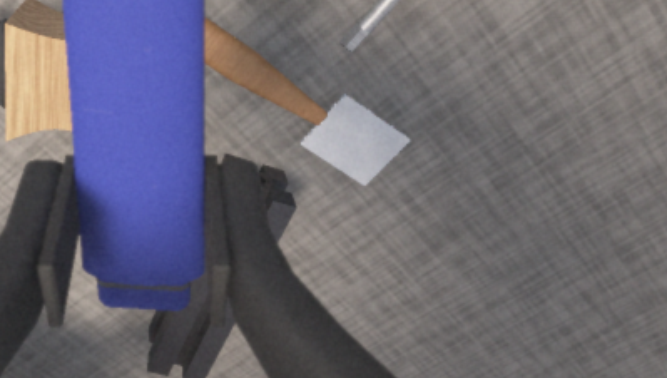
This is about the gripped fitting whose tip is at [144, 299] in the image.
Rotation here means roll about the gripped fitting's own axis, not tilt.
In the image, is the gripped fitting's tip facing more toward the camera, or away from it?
away
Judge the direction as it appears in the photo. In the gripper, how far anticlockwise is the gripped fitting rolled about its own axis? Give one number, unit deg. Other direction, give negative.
-3
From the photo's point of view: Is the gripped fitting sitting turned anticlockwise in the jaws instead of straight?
no
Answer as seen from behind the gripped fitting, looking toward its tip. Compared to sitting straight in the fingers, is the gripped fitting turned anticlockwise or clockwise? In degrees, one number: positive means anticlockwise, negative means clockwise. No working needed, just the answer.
-3
